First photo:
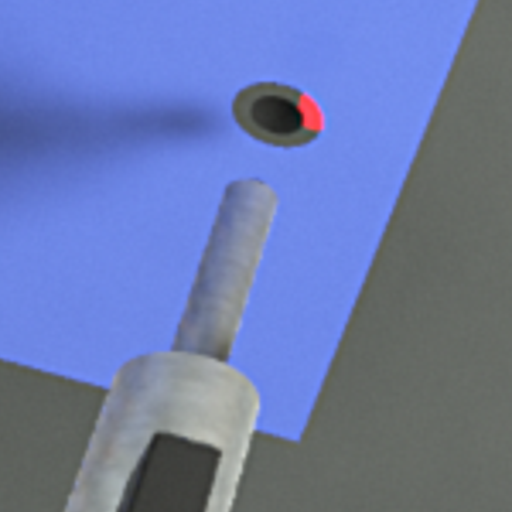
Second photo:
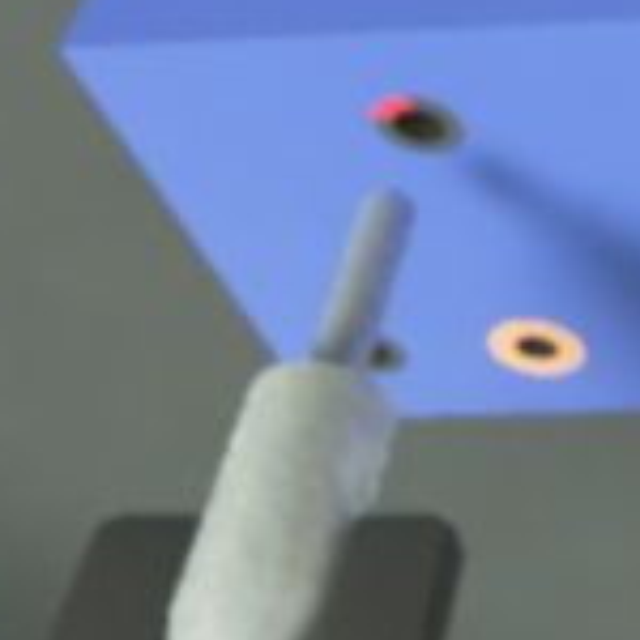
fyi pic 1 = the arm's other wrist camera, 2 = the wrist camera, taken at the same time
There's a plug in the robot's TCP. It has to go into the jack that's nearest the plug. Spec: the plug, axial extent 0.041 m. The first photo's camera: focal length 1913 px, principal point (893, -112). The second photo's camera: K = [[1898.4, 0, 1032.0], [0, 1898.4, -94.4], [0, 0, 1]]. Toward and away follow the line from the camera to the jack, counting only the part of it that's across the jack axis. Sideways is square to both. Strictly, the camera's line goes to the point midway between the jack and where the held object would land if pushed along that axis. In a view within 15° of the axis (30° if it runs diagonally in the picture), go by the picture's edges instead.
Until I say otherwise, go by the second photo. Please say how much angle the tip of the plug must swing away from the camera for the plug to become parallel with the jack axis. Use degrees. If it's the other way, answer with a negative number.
-4
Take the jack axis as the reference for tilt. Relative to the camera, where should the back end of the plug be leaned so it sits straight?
Away from the camera
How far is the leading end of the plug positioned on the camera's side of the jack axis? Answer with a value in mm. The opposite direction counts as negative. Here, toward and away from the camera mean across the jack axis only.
0.5
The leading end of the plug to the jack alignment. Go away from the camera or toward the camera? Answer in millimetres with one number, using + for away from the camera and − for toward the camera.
0.5
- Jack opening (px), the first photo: (277, 115)
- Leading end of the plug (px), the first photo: (253, 190)
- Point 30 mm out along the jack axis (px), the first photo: (146, 432)
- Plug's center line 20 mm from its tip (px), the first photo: (178, 418)
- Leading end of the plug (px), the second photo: (392, 201)
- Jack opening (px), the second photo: (419, 125)
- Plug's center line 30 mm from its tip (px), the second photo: (273, 562)
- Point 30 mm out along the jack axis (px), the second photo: (301, 471)
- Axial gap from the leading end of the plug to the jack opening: 7.8 mm
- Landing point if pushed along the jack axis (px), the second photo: (419, 121)
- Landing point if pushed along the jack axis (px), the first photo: (282, 118)
